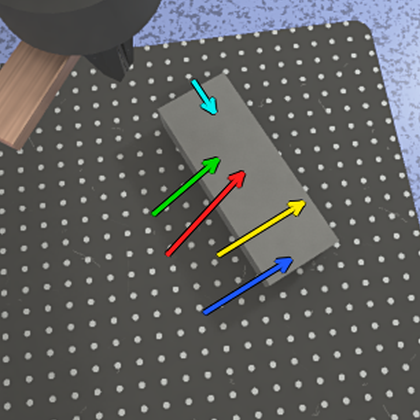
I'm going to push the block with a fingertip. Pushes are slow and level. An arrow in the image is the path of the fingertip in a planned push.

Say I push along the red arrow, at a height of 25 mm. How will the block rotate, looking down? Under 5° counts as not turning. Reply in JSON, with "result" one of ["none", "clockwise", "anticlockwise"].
{"result": "none"}
